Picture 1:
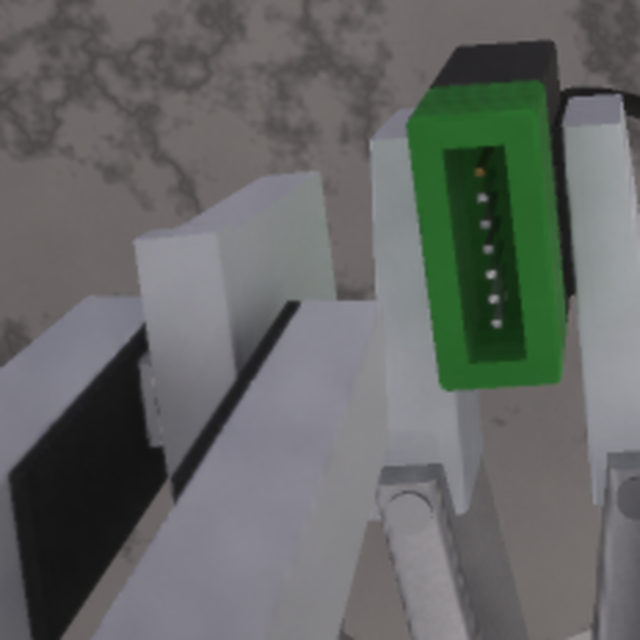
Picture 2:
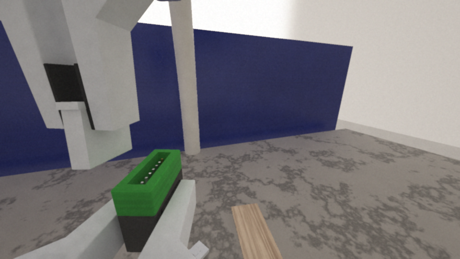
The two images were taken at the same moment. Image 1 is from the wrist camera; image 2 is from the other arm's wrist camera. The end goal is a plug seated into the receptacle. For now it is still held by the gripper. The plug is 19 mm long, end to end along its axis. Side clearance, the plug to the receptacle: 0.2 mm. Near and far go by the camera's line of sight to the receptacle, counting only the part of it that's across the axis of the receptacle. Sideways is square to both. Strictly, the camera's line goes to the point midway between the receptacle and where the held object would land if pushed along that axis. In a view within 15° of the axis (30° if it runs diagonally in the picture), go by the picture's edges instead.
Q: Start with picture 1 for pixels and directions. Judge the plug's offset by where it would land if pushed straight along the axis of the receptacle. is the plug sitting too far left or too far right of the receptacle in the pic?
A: too far left
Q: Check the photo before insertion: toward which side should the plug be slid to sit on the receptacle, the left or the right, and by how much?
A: The right, 12.8 mm
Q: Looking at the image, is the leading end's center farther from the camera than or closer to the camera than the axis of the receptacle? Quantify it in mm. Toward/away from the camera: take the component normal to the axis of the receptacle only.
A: Farther, 7.7 mm
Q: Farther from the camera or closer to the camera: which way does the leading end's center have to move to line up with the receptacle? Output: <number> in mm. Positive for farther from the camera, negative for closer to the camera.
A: -7.7
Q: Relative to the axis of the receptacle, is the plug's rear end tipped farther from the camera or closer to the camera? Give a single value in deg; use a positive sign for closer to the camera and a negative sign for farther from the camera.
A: 6.8
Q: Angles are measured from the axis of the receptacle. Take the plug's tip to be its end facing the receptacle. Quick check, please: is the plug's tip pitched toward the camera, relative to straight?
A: No
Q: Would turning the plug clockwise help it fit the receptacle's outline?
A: Yes.
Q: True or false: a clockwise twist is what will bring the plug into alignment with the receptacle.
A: True
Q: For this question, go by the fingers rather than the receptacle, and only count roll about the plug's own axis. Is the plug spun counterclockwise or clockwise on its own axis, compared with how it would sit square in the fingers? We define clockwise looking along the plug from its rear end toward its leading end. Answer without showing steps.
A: Counterclockwise
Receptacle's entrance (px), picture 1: (485, 257)
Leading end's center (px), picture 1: (308, 289)
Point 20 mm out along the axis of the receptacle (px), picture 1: (442, 403)
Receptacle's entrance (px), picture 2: (152, 165)
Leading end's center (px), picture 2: (107, 157)
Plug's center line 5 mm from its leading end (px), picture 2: (105, 143)
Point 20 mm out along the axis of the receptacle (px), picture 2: (143, 108)
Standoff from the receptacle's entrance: 3.0 mm
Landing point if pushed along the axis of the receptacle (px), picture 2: (109, 165)
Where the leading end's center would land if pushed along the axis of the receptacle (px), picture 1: (319, 271)
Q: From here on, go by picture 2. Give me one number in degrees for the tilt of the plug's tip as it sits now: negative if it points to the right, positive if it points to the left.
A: +3.6°
